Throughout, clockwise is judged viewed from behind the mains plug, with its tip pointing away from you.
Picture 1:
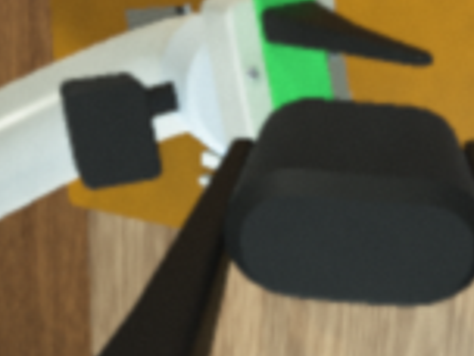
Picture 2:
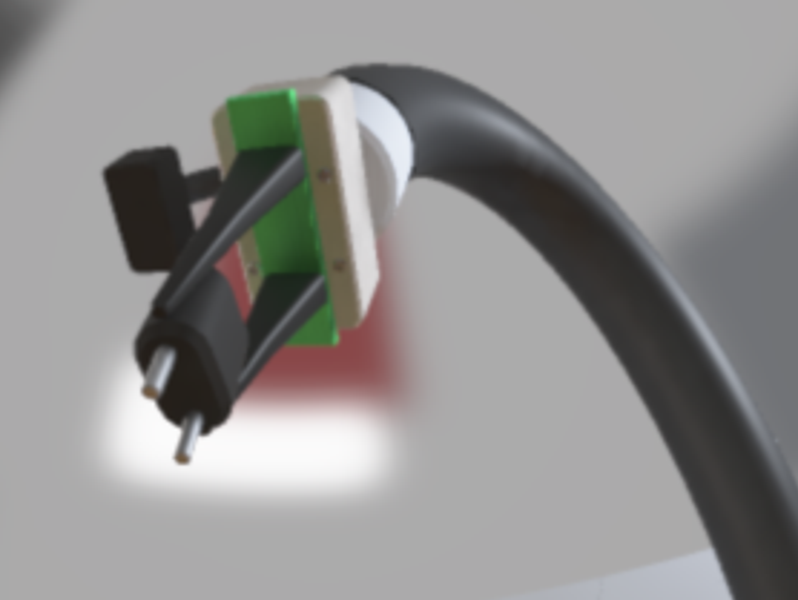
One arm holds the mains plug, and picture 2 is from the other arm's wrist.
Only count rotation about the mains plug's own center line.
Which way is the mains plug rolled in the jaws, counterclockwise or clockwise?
clockwise
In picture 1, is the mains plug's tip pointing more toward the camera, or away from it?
away
